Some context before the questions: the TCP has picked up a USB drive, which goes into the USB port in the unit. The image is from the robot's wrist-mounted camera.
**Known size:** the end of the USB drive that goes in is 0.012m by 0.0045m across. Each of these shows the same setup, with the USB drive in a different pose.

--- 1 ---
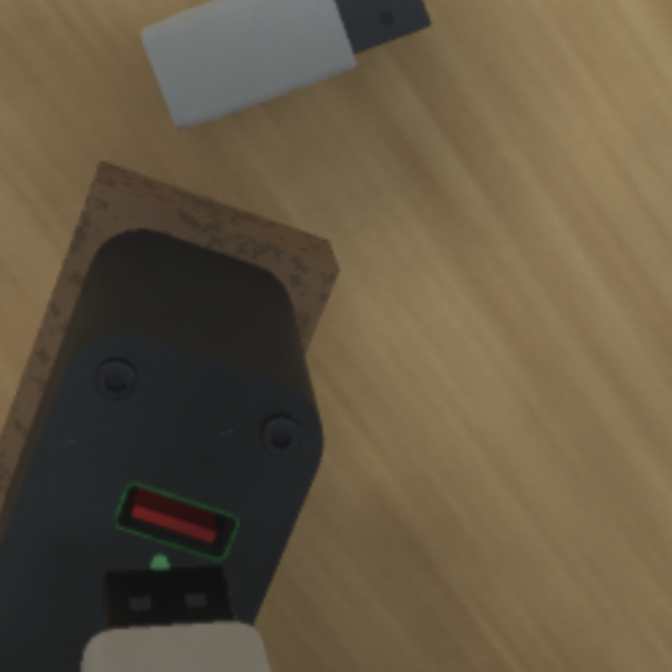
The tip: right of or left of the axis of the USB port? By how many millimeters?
Left, 1.1 mm
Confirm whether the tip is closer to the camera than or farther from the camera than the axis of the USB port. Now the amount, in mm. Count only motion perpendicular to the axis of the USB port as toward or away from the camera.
Closer, 1.0 mm
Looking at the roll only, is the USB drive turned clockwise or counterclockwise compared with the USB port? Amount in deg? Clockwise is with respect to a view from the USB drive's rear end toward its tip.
Counterclockwise, 20.0 degrees
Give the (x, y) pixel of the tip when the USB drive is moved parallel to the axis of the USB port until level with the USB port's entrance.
(166, 513)

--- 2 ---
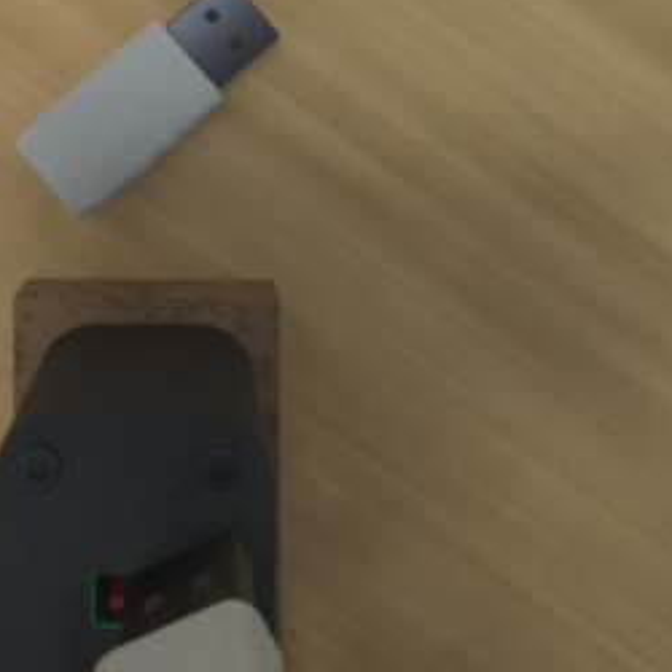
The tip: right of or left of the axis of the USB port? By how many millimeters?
Right, 3.3 mm
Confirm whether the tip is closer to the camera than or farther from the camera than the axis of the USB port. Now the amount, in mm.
Closer, 6.4 mm
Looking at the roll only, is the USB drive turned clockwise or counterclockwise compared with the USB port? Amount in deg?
Counterclockwise, 26.4 degrees
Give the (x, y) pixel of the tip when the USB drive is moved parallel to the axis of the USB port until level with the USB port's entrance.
(188, 539)

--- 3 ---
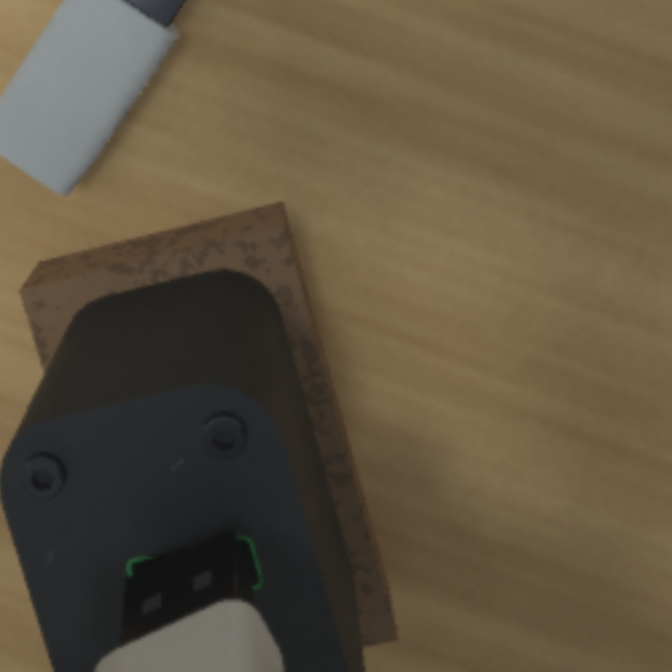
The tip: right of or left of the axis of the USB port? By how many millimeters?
Left, 0.7 mm
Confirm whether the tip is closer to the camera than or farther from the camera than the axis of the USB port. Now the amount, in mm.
Closer, 2.3 mm
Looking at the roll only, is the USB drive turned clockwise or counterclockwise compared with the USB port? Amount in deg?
Counterclockwise, 11.4 degrees
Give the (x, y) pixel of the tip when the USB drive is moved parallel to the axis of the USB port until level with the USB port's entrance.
(190, 551)

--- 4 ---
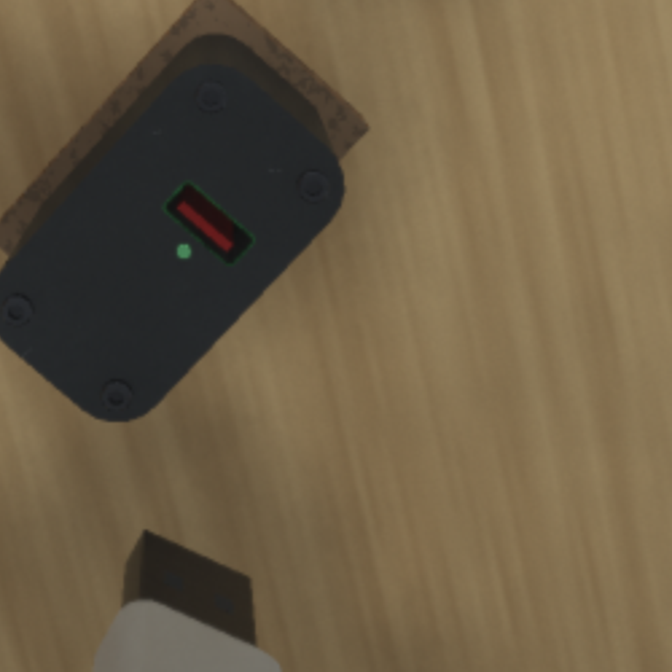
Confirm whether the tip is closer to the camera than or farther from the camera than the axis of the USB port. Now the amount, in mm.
Farther, 20.5 mm
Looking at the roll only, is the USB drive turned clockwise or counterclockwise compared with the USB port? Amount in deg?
Counterclockwise, 14.7 degrees
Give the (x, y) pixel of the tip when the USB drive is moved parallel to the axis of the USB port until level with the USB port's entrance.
(201, 360)

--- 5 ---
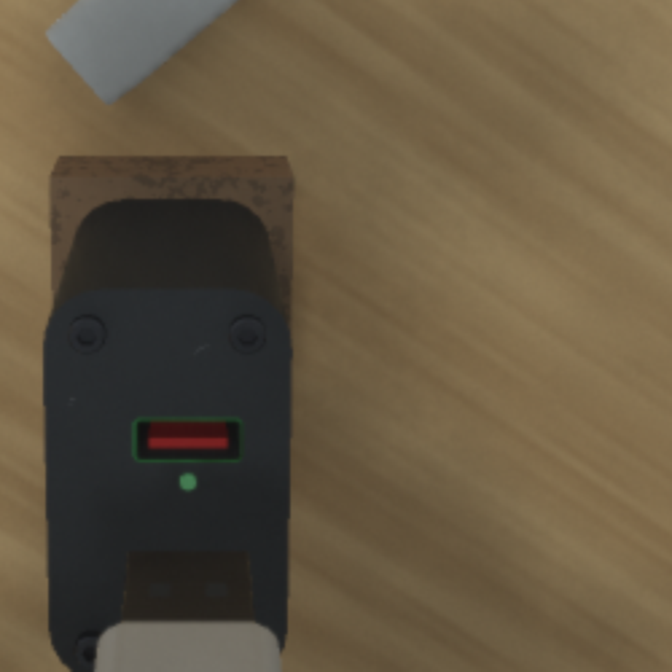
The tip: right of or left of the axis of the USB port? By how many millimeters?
0.0 mm
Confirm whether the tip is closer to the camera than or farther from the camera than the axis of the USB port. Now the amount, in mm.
0.0 mm
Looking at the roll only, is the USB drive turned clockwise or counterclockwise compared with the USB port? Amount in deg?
0.0 degrees
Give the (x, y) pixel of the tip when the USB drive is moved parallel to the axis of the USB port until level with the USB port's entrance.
(188, 439)

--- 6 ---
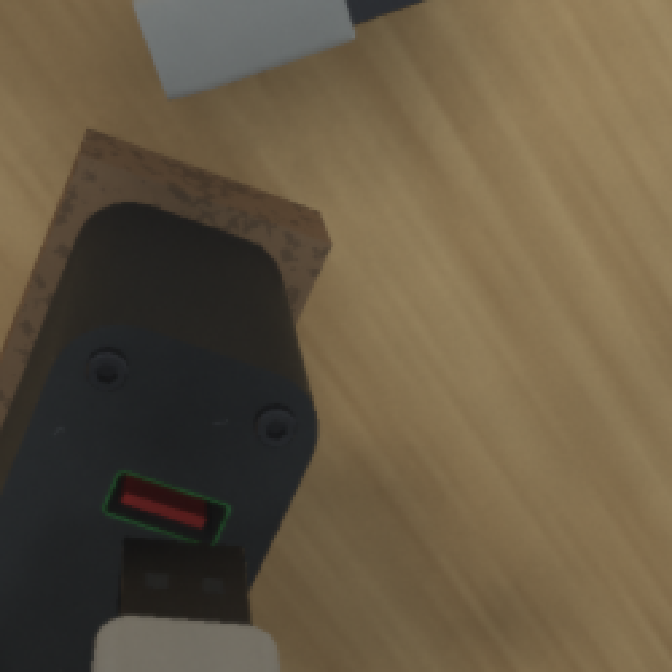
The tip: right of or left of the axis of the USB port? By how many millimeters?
Right, 1.5 mm
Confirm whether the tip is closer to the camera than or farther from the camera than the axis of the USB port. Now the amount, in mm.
Closer, 2.3 mm
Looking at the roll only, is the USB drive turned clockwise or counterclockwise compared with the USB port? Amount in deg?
Counterclockwise, 14.5 degrees
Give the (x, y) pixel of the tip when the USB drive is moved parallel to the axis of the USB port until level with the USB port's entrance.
(179, 490)

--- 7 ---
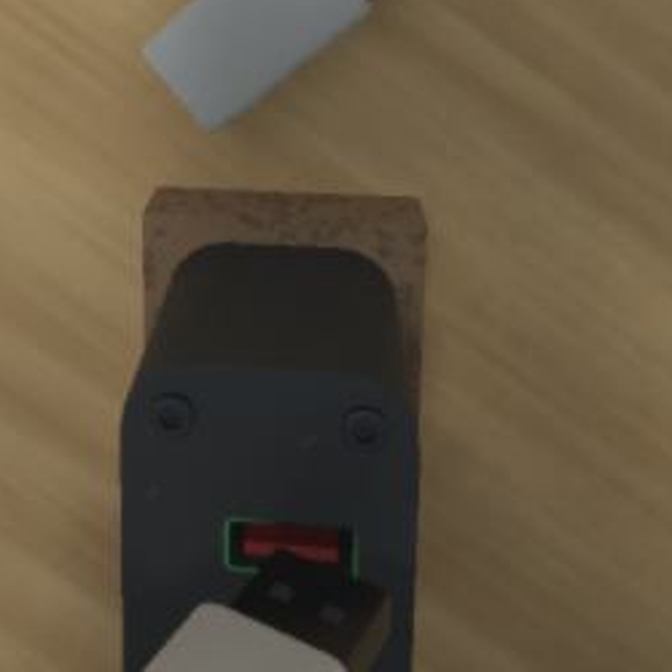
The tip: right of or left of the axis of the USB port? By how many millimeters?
Right, 4.2 mm
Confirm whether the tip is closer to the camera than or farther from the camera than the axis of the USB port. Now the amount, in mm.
Farther, 0.2 mm
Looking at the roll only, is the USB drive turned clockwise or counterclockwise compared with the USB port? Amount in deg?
0.0 degrees
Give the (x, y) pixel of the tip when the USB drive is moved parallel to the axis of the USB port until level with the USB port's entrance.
(332, 553)

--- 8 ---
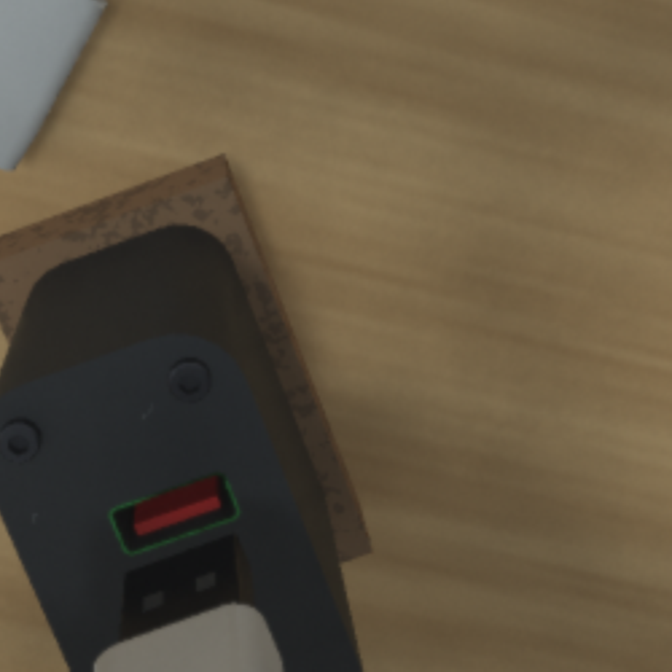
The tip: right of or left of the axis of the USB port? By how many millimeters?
Right, 1.5 mm
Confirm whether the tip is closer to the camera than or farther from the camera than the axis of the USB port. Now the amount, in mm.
Farther, 0.6 mm
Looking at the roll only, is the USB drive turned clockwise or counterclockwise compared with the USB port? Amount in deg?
Counterclockwise, 1.0 degrees
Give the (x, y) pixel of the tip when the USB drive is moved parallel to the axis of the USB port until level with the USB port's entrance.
(188, 518)
